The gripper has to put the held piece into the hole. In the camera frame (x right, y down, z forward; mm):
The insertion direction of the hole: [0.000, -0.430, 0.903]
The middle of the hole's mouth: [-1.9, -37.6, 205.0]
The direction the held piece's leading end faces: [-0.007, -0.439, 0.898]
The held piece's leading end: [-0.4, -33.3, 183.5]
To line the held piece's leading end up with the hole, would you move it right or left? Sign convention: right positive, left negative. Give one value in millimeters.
-1.5
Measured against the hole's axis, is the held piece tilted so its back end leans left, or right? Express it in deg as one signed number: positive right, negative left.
+0.4
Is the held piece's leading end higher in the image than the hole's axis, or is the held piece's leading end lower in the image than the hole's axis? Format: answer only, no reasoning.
higher
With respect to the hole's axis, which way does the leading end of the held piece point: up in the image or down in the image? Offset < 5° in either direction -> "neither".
neither
